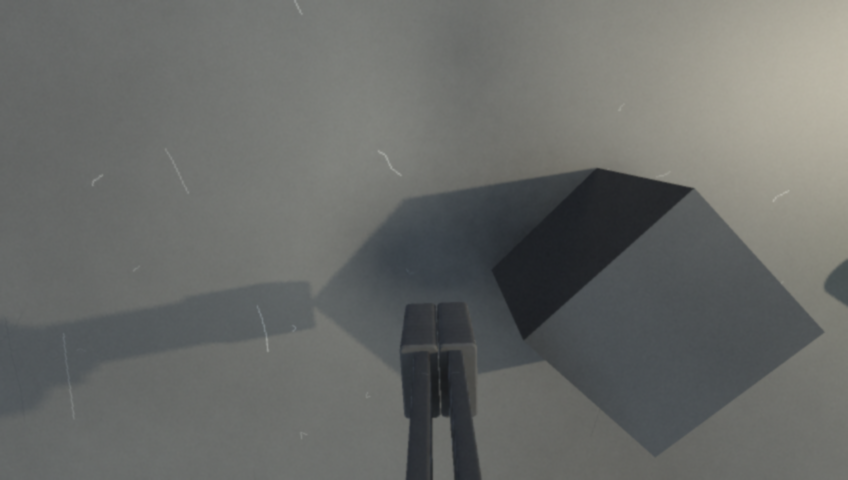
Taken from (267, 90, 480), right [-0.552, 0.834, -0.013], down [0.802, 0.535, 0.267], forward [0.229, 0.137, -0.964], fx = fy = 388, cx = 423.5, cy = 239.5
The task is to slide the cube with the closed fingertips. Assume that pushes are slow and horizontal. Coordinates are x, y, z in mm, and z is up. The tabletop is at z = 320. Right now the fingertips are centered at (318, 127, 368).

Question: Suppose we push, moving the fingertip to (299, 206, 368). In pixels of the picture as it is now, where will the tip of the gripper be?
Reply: (663, 410)

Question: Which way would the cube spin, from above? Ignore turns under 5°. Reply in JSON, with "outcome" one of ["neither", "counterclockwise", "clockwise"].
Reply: {"outcome": "counterclockwise"}
